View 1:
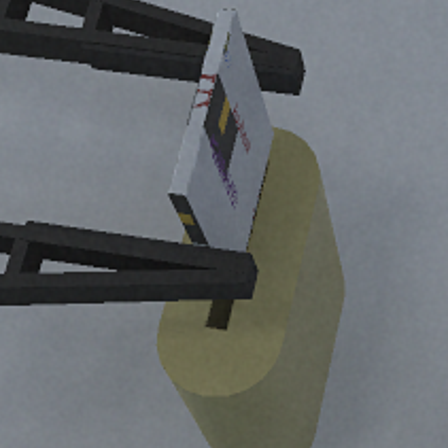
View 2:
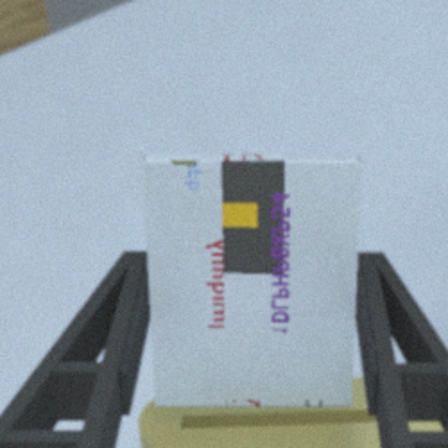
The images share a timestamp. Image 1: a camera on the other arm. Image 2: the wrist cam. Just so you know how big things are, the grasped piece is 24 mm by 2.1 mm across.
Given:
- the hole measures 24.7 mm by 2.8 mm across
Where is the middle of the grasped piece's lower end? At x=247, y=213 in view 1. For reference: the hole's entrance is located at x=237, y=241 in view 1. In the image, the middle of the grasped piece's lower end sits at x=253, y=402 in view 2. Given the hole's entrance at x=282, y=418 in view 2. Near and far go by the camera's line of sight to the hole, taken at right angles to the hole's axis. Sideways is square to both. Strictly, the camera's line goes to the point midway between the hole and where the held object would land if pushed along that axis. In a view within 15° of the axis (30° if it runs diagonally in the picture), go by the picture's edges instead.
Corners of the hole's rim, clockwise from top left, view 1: x=248, y=159, x=268, y=162, x=226, y=329, x=205, y=326
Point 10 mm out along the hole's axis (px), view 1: x=225, y=208
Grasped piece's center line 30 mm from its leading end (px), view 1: x=205, y=107
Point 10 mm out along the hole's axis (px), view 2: x=279, y=348
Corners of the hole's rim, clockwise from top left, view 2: x=183, y=415, x=380, y=408, x=382, y=421, x=181, y=427
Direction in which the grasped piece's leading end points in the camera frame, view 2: [-0.01, 0.89, 0.45]
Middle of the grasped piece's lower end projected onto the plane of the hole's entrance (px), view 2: x=254, y=415
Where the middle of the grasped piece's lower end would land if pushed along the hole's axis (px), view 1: x=249, y=219
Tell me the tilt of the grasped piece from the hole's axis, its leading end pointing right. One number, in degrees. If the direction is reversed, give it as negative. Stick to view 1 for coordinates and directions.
1
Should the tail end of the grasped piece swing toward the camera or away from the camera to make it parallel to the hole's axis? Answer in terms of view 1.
Away
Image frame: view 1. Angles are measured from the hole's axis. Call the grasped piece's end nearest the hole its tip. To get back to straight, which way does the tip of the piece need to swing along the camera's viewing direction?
Toward the camera
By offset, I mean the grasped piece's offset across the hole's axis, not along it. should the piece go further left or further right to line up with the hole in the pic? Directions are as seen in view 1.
further left
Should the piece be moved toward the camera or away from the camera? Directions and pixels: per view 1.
toward the camera
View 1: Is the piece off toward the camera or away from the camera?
away from the camera
